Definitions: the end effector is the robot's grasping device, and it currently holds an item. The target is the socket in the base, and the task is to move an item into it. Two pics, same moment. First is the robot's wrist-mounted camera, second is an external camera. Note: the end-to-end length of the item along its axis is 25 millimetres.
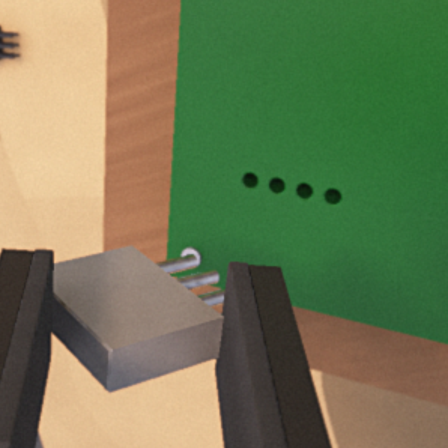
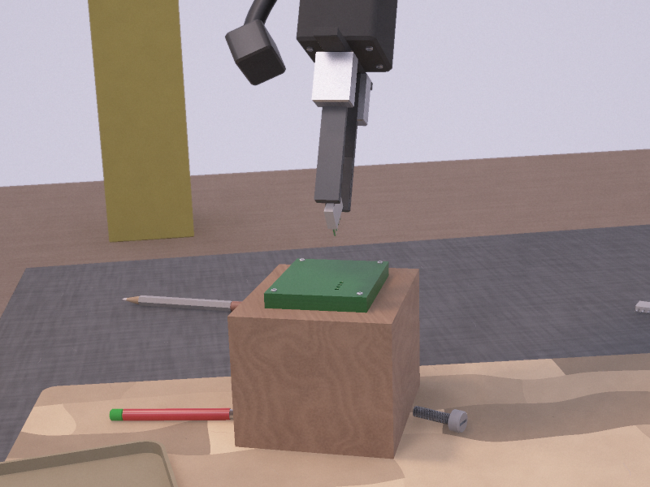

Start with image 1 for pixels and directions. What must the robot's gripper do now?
Swing the item's back end 32° right and 2° toward the bottom of the picture, pivoting on its leading end. Twist it 2° counterclockwise, as seen from its back end. Shift the item 2.3 mm left. Then guide it straight in.
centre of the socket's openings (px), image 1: (290, 189)
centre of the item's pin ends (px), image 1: (225, 284)
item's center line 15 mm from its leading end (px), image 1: (134, 308)
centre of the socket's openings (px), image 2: (339, 285)
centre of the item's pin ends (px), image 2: (337, 227)
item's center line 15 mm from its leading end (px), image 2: (334, 211)
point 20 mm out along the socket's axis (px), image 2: (338, 257)
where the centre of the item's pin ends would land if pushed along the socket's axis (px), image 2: (339, 284)
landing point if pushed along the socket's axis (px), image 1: (303, 189)
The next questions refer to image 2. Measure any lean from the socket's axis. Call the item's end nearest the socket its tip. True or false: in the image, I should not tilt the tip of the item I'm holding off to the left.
False
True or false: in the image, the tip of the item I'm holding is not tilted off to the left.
True
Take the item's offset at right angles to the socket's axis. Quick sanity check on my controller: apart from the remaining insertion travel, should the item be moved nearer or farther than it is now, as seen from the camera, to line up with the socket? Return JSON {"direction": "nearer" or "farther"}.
{"direction": "nearer"}
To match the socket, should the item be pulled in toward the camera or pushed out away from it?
Pulled in
